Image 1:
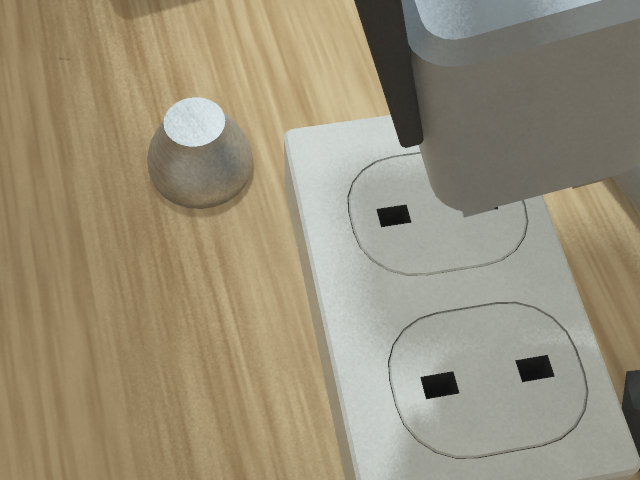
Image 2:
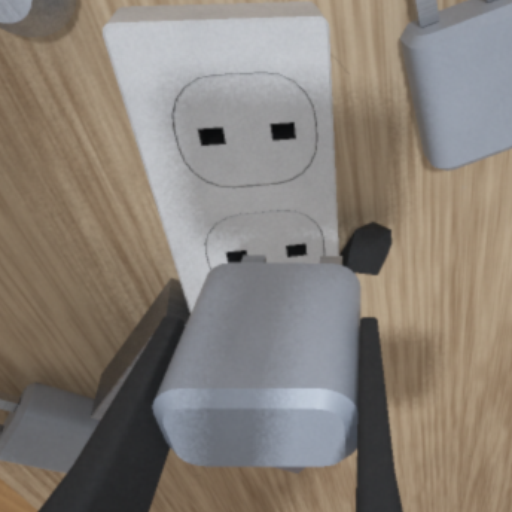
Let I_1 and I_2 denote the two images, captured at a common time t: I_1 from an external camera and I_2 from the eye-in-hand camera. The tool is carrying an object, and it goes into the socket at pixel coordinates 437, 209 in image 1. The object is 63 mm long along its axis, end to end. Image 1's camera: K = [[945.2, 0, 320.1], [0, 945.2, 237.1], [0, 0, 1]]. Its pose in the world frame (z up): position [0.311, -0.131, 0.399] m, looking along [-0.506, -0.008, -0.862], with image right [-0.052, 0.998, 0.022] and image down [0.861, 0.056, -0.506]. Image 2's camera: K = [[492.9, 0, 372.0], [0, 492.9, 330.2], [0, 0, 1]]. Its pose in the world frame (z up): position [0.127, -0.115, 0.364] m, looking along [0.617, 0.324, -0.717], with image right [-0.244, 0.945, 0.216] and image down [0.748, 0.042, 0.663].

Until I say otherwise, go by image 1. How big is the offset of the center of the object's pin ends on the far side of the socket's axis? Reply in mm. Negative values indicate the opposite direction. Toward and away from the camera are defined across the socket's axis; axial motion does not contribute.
-15.4
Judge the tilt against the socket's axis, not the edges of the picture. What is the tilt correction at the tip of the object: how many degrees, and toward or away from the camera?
5.5° toward the camera
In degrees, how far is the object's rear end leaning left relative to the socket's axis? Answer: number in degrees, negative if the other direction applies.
10.9
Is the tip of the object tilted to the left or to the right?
The tip is tilted to the right.
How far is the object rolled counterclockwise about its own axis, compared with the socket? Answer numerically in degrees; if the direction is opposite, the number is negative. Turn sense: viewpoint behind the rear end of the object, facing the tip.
0.0
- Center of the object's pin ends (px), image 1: [530, 192]
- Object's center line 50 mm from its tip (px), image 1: [531, 24]
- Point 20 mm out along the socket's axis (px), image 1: [448, 162]
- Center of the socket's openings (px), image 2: [248, 134]
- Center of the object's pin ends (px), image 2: [293, 260]
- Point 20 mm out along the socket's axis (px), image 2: [250, 160]
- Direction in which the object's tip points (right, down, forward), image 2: [0.00, -0.67, 0.74]
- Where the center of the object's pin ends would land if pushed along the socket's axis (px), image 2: [282, 197]
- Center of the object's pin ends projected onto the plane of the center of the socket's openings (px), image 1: [494, 283]
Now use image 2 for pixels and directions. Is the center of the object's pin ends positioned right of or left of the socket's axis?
Right
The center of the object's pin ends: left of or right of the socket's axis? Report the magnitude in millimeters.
Right, 8.1 mm
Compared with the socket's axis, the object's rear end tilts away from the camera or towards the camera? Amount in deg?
Towards, 0.8°
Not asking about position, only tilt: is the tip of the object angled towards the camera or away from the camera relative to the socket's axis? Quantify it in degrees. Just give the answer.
Away, 0.8°
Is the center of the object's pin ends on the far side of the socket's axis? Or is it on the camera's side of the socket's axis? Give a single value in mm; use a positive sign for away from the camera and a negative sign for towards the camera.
22.5
